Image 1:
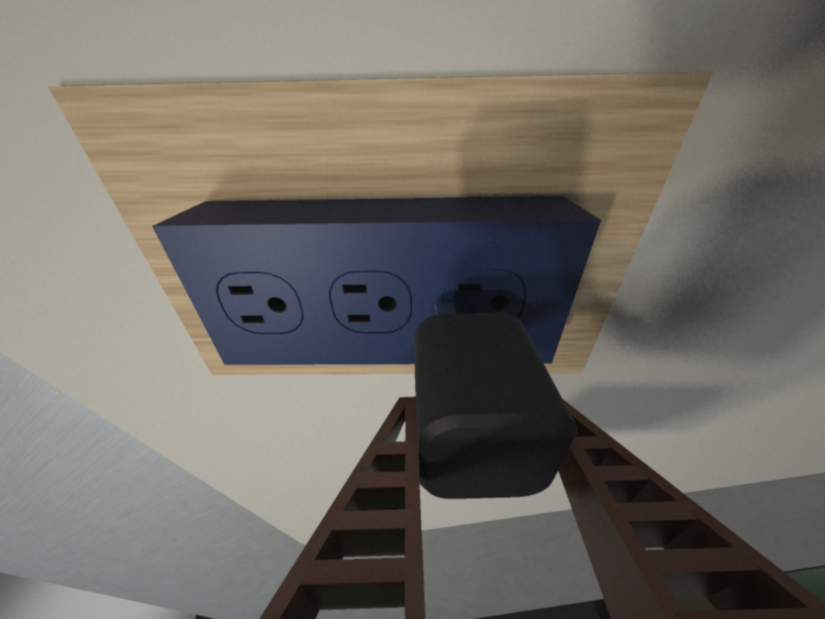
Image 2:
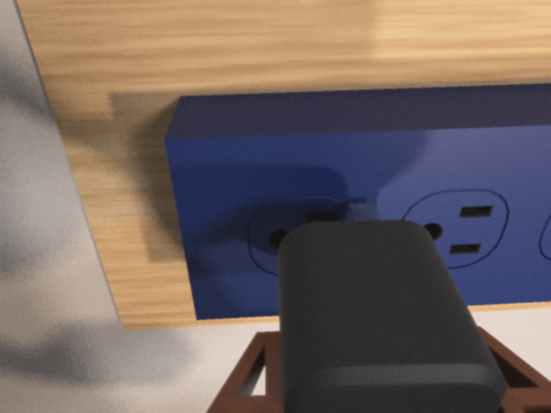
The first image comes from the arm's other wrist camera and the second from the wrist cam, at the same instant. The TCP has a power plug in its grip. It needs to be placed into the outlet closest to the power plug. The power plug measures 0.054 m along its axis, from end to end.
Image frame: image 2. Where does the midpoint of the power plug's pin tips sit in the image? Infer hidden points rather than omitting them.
(339, 225)
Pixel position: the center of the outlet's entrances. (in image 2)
(303, 238)
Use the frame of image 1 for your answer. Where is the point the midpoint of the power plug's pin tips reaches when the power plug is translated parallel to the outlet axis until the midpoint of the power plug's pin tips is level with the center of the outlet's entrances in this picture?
(456, 315)
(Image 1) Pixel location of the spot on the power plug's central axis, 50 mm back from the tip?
(489, 448)
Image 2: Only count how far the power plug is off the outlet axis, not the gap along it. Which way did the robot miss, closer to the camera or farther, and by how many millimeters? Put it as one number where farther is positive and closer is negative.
-3.2 mm
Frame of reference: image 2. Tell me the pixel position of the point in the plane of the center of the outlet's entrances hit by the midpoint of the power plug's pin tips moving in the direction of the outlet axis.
(337, 221)
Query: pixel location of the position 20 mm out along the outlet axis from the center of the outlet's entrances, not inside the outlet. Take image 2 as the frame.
(312, 293)
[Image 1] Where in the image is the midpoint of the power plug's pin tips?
(457, 318)
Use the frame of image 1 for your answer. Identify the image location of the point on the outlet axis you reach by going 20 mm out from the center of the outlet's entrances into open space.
(495, 339)
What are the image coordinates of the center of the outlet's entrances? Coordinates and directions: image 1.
(483, 303)
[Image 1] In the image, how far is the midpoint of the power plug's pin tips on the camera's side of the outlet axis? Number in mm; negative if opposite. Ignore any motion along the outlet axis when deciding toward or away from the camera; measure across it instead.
-2.4
